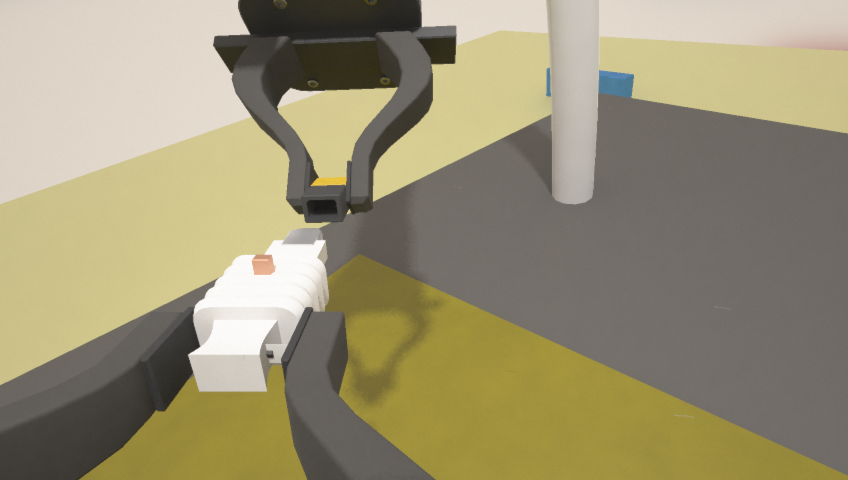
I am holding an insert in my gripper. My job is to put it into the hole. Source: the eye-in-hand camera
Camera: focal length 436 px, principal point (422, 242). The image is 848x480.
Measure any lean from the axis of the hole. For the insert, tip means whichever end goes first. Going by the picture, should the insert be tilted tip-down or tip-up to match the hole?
tip-down

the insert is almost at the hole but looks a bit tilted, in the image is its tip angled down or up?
its tip is angled up.

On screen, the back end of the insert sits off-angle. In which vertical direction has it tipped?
Down

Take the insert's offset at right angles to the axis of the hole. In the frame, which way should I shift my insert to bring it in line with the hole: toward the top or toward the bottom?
top

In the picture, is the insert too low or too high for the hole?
It's too low in the picture.

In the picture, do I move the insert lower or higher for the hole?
Move it higher in the picture.
